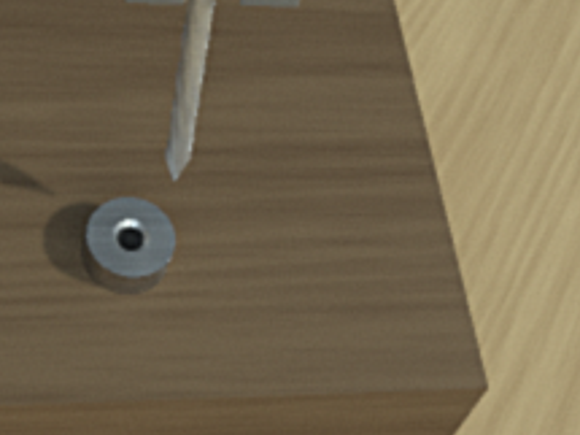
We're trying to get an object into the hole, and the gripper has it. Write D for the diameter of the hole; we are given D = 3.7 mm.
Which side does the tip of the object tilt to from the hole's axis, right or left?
Right
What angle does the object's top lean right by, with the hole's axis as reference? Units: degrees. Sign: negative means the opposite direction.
-7
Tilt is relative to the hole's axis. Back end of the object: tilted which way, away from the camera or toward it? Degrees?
Away from the camera, 5°
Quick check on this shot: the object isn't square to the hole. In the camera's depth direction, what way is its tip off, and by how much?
Toward the camera, 5°
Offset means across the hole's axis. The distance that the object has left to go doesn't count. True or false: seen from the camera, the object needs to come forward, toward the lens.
True
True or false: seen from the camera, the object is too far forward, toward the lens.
False
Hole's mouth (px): (131, 236)
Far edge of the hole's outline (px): (135, 224)
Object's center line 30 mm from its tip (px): (198, 19)
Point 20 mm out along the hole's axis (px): (158, 153)
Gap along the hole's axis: 8.2 mm
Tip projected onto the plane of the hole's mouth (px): (162, 212)
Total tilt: 8°
